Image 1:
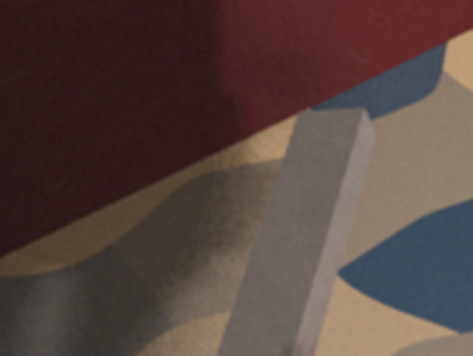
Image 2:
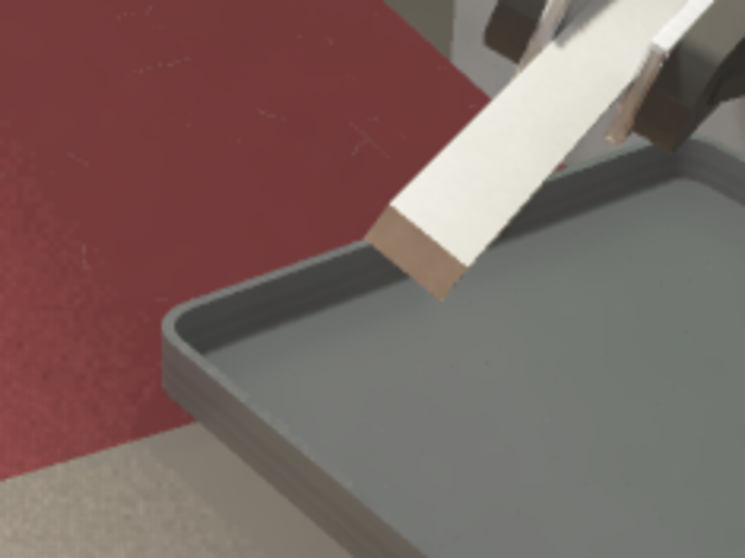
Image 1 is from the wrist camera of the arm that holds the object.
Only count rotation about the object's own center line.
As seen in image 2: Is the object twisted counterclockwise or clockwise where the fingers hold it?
Clockwise

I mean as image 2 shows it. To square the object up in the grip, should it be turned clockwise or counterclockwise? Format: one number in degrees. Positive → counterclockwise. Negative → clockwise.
10

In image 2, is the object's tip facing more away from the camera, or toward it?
Toward
